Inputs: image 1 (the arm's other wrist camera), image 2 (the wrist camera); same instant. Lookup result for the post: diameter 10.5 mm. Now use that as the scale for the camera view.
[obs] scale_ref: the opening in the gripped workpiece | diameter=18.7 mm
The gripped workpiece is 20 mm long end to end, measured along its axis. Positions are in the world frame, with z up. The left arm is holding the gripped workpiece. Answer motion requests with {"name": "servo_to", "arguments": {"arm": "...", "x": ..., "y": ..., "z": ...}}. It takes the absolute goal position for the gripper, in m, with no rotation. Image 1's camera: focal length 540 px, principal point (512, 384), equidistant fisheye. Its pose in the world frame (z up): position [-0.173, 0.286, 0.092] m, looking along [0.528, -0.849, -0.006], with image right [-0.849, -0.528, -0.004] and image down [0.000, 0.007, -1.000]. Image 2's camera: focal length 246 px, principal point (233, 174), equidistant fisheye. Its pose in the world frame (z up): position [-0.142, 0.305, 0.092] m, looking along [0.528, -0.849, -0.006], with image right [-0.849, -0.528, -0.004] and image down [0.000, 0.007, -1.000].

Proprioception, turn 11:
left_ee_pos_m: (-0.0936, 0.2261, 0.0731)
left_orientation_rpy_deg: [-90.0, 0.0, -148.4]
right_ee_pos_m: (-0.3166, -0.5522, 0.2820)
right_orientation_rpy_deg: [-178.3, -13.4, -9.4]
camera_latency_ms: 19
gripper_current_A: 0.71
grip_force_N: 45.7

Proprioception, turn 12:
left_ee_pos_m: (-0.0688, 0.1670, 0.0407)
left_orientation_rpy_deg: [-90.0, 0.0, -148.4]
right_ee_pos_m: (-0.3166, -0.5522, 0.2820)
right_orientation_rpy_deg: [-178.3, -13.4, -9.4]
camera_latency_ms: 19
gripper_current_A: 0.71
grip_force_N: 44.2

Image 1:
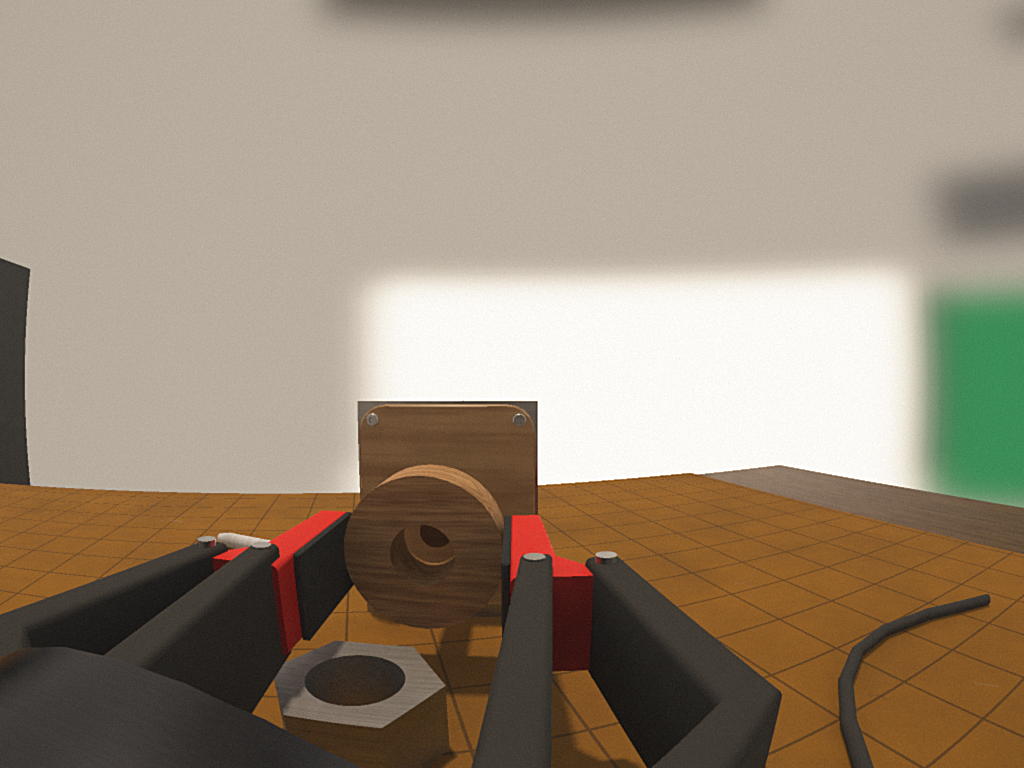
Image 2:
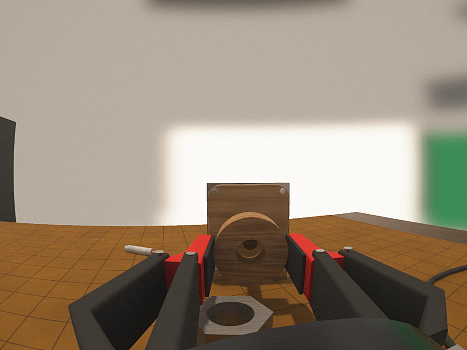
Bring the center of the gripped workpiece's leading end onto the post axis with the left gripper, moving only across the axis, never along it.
{"name": "servo_to", "arguments": {"arm": "left", "x": -0.0694, "y": 0.1666, "z": 0.0414}}

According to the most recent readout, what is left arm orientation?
[-90.0, 0.0, -148.4]

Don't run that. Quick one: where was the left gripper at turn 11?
(-0.0936, 0.2261, 0.0731)
